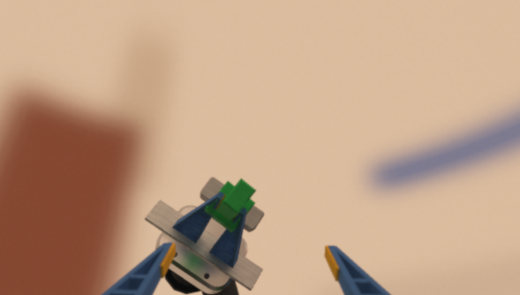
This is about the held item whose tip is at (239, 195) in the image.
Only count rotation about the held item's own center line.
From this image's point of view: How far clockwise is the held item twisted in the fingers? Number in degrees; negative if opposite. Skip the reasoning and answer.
4.6
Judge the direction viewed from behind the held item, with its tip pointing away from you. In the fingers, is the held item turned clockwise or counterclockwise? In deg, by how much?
Counterclockwise, 4.6°
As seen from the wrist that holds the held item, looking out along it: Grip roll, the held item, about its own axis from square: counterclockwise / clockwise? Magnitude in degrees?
Counterclockwise, 4.6°
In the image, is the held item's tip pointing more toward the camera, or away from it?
Toward
